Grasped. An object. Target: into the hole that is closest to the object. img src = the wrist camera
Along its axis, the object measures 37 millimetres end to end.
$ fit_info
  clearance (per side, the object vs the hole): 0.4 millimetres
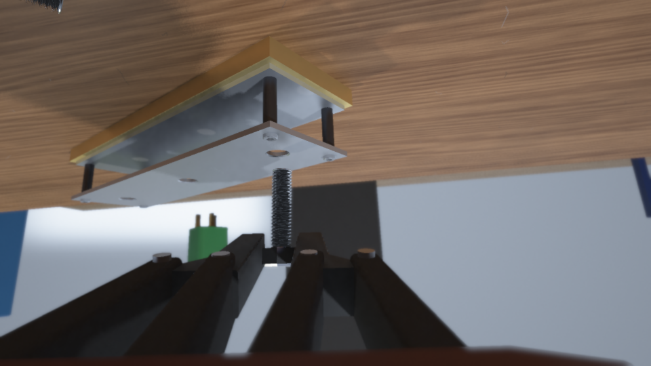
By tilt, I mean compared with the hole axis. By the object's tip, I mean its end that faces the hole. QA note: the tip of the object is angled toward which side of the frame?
Right
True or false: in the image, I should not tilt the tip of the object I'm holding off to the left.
False
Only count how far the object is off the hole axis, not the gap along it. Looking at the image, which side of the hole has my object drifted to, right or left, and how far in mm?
Right, 2 mm
